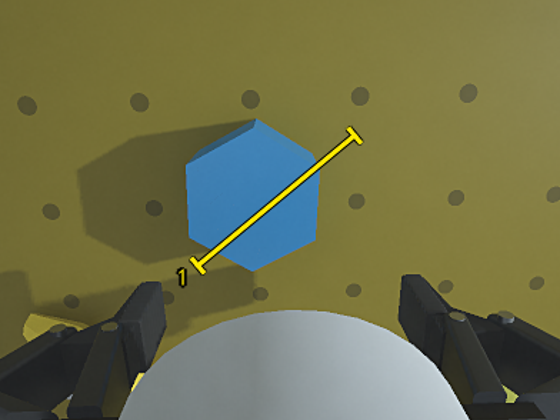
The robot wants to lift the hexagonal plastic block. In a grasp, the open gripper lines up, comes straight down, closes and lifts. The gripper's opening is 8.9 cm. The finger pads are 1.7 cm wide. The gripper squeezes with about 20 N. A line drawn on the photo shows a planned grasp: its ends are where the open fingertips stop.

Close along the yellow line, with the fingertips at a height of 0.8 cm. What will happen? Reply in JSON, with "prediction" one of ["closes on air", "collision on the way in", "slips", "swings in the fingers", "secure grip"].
{"prediction": "secure grip"}
